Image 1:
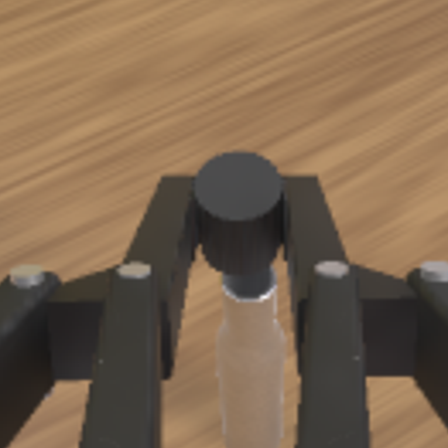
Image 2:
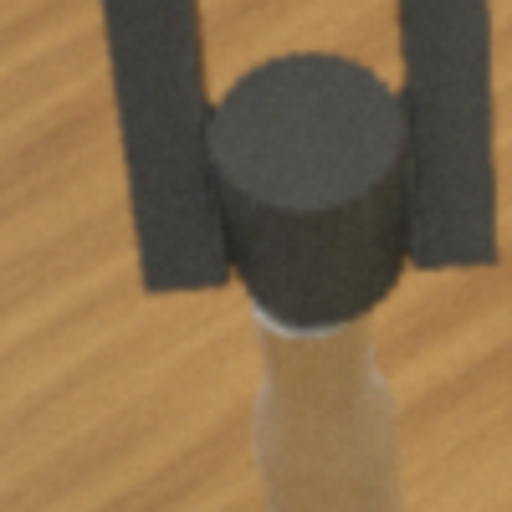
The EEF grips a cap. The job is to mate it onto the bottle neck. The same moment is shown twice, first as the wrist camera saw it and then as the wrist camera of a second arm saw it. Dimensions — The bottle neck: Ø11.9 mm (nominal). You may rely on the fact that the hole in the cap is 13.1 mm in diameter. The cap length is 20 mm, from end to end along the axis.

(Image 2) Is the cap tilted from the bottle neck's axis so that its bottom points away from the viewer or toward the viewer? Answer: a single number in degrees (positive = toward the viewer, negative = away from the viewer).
0
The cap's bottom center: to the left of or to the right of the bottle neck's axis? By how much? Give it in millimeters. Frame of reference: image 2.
1.6 mm right
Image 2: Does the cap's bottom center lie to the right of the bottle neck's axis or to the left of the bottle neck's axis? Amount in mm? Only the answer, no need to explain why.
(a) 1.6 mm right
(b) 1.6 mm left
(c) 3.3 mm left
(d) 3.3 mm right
a
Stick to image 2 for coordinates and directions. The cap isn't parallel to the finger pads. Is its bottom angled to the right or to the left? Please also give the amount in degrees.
0 degrees
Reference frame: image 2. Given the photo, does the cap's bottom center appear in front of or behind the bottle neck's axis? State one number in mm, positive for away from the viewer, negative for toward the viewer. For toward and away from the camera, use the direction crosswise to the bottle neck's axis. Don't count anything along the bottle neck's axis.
-2.4
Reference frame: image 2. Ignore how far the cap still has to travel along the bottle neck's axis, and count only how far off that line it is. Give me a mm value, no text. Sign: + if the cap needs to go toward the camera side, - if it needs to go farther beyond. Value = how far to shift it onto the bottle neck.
-2.4
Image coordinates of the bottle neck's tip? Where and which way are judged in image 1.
(249, 277)
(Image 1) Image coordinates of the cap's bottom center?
(240, 242)
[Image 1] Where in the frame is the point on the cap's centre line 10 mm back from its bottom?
(239, 214)
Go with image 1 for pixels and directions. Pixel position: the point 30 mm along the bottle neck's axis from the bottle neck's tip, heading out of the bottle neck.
(247, 193)
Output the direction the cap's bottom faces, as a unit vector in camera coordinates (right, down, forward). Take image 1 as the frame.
[-0.02, 0.56, 0.83]
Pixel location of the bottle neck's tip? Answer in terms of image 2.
(308, 285)
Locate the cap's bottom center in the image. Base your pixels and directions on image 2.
(320, 250)
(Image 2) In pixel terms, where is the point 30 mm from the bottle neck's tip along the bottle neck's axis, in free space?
(286, 105)
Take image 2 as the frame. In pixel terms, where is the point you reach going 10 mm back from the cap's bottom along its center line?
(314, 191)
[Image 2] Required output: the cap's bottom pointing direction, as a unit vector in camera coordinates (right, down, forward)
[0.02, 0.44, 0.90]
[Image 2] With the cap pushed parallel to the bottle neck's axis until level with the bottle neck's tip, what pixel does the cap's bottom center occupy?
(326, 303)
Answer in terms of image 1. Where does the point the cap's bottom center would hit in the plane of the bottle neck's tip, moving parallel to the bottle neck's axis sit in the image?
(241, 268)
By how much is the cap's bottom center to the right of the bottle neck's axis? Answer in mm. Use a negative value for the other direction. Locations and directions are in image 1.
-1.6
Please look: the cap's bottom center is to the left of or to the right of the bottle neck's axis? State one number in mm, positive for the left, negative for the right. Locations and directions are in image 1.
1.6
